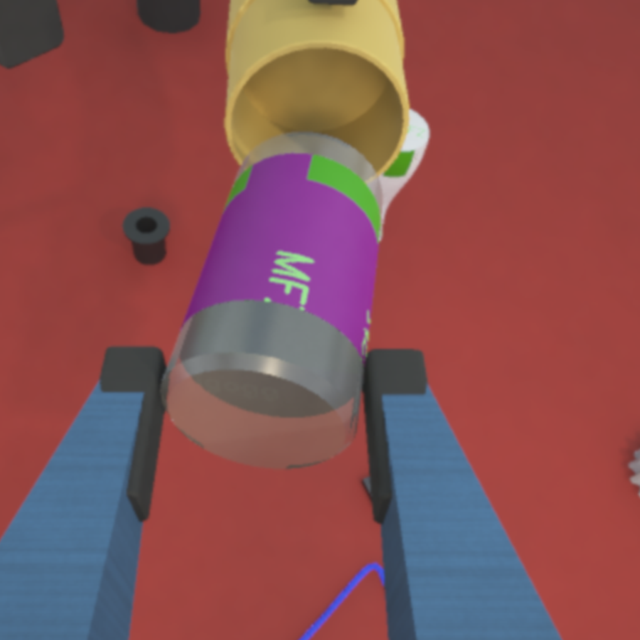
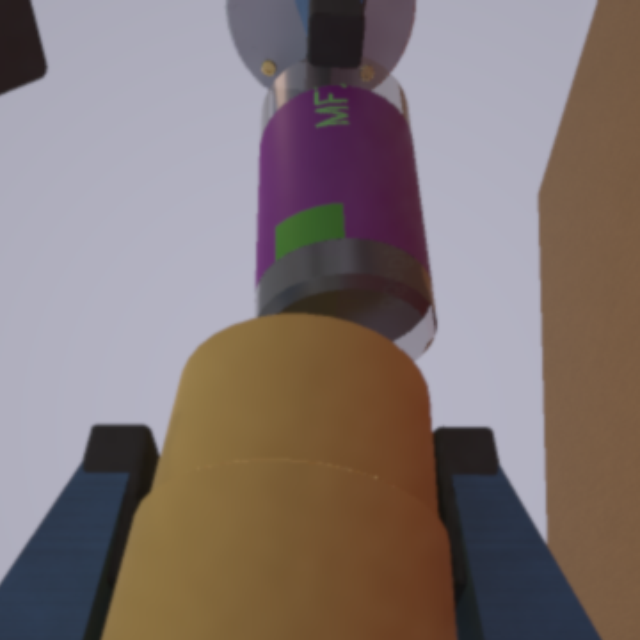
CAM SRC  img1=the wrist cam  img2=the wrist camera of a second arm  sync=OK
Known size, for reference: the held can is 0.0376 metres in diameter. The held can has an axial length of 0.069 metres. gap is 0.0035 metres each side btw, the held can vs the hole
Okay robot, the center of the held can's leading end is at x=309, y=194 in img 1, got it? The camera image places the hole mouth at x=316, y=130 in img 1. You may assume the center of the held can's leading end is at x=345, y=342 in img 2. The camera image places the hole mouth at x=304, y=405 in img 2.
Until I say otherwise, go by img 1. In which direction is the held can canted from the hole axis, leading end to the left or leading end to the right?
Right
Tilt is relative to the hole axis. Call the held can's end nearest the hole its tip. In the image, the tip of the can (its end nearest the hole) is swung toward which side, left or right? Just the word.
right
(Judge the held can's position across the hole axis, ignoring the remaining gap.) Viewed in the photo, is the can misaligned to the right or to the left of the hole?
Left
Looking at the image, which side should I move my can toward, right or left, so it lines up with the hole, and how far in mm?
Right, 2.4 mm
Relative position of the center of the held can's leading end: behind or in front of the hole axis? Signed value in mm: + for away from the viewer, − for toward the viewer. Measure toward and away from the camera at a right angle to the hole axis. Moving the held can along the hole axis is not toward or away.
7.1
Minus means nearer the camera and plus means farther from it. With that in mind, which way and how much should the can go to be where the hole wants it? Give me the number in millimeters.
-7.1 mm
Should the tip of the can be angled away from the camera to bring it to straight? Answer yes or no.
no
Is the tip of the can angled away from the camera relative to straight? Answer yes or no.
yes
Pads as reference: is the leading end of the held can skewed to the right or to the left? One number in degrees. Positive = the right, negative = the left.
9
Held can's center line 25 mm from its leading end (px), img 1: x=293, y=261
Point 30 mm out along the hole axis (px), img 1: x=320, y=212
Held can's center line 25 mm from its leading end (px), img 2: x=341, y=250
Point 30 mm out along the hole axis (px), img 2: x=314, y=301
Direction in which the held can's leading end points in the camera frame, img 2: [0.02, 0.88, -0.47]
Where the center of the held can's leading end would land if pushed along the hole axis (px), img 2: x=343, y=402
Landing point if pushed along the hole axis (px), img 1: x=308, y=153
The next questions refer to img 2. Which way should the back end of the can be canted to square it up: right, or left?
It should be canted right.
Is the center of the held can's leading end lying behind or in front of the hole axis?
In front
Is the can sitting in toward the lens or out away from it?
in
